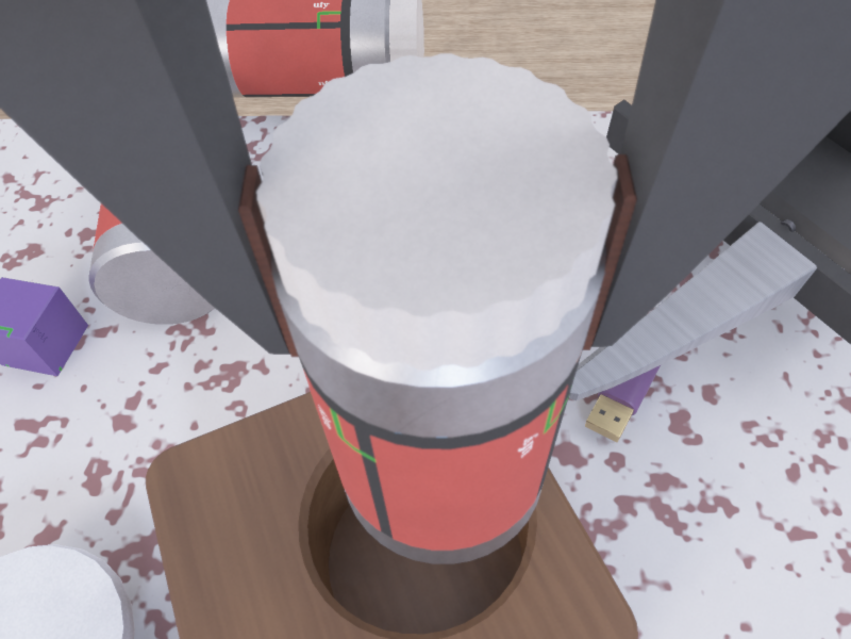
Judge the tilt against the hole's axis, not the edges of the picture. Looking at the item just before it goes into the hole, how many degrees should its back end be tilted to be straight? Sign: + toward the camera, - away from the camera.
-2°

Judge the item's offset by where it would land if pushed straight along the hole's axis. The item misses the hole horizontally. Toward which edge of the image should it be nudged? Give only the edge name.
left

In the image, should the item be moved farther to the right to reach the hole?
No

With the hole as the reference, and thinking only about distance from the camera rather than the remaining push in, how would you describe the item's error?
Further from the camera than the target

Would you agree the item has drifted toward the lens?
No
